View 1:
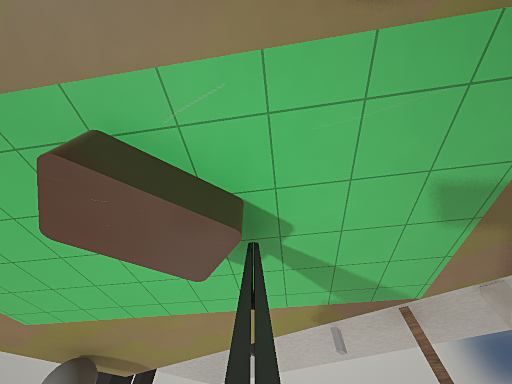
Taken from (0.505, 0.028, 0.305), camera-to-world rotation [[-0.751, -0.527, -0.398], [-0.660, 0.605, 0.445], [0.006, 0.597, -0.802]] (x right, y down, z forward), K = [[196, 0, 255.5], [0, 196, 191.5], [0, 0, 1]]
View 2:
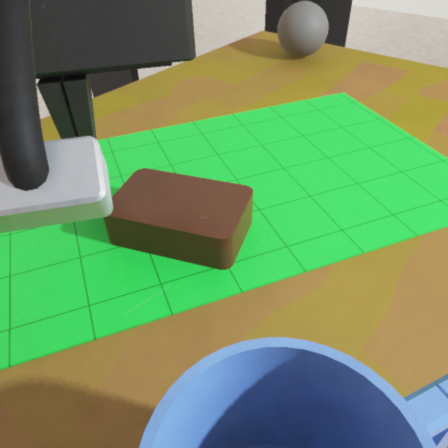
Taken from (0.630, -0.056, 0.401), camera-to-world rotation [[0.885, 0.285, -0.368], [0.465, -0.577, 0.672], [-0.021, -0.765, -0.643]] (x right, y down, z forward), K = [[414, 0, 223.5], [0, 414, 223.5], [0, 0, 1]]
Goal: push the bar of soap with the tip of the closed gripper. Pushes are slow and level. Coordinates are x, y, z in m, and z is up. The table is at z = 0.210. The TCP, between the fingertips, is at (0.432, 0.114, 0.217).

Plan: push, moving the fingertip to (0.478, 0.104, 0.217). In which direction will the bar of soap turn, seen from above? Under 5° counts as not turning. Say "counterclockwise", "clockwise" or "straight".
counterclockwise
